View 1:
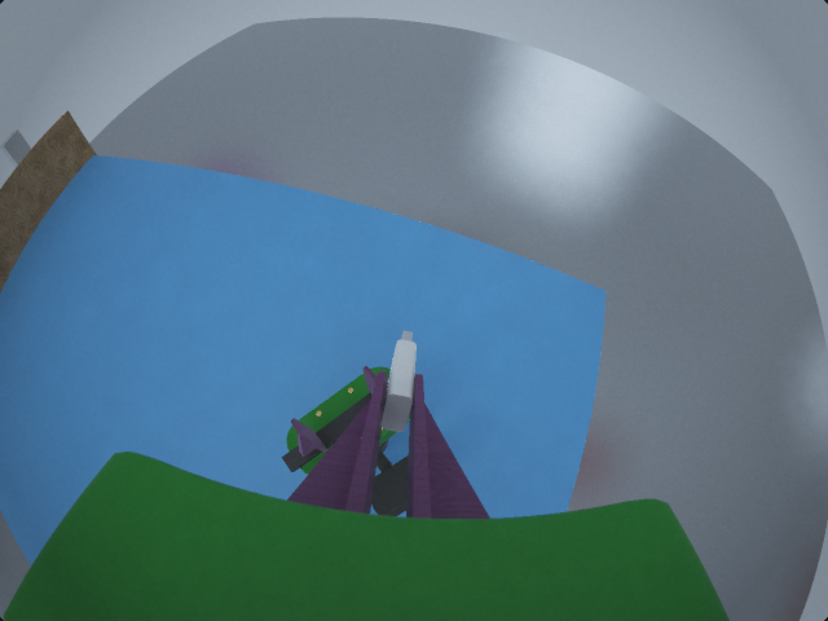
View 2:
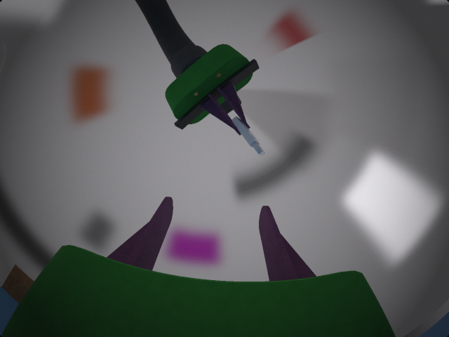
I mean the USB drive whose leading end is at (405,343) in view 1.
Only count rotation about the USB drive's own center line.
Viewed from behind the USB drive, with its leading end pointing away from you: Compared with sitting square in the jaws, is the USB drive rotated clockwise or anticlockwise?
Clockwise
